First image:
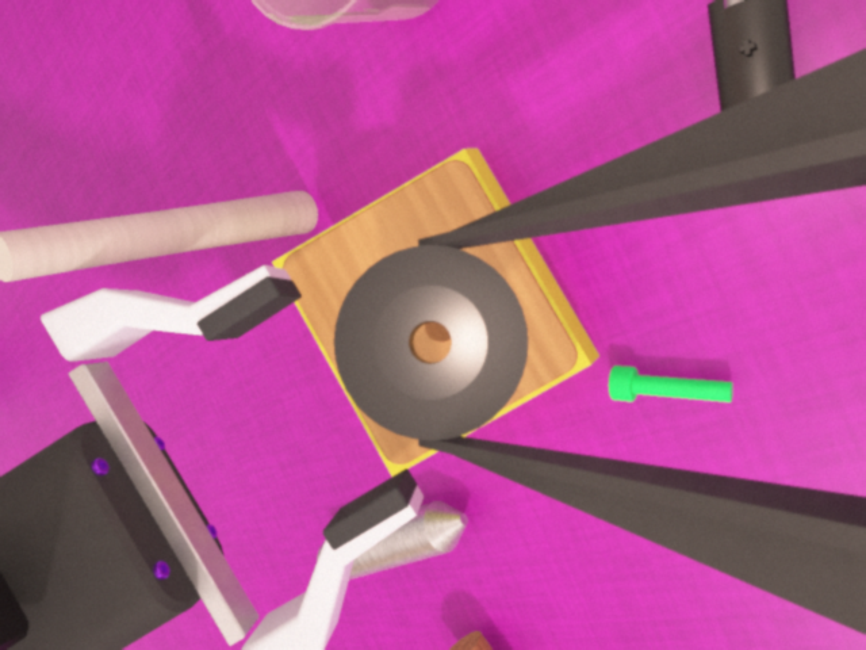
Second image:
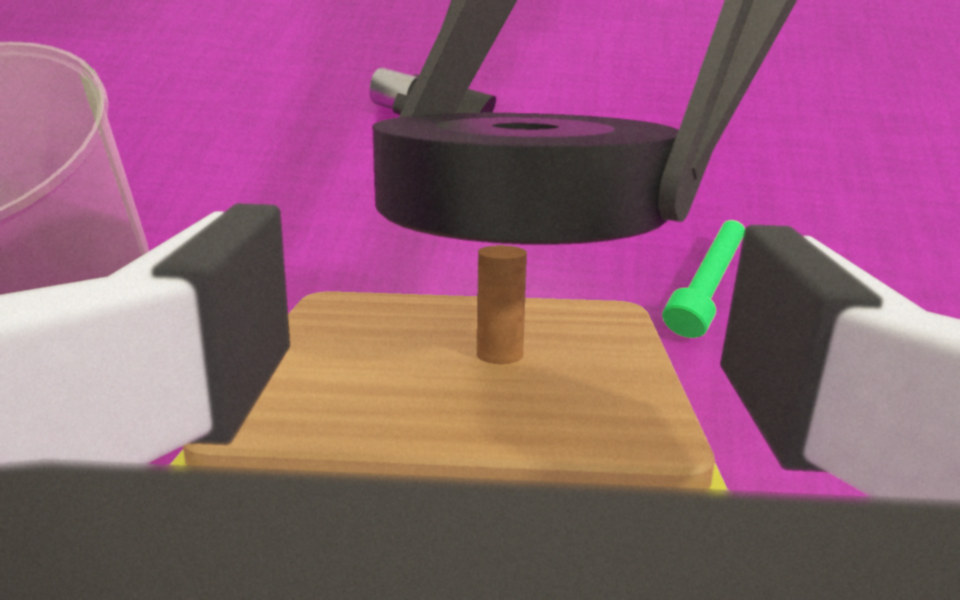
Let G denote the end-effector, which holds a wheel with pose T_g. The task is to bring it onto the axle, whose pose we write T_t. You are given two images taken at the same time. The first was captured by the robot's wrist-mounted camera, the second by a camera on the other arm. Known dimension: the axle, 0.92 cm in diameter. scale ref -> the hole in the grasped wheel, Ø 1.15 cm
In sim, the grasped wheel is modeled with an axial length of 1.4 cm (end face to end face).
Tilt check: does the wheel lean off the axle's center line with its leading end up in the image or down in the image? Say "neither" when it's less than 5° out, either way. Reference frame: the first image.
neither

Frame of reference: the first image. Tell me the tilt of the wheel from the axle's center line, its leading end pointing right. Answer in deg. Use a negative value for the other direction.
0

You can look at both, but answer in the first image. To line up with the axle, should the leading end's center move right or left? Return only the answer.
right

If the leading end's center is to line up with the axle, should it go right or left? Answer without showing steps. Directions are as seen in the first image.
right

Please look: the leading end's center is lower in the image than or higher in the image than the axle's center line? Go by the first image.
lower

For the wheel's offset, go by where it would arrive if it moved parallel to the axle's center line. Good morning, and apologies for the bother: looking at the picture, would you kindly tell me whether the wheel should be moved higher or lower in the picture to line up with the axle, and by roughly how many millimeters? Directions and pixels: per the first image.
Higher, by 4.8 mm
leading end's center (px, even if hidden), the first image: [433, 342]
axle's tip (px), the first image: [440, 326]
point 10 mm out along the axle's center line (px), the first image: [438, 325]
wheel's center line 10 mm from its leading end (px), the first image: [431, 342]
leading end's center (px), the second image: [522, 208]
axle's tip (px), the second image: [502, 251]
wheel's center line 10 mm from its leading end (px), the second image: [524, 150]
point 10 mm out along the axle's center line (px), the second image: [503, 198]
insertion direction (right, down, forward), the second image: [-0.01, 0.94, 0.33]
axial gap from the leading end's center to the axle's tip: 9.1 mm
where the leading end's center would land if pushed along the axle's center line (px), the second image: [520, 257]
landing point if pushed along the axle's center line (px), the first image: [435, 342]

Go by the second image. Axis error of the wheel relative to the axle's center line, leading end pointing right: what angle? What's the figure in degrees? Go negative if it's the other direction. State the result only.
0
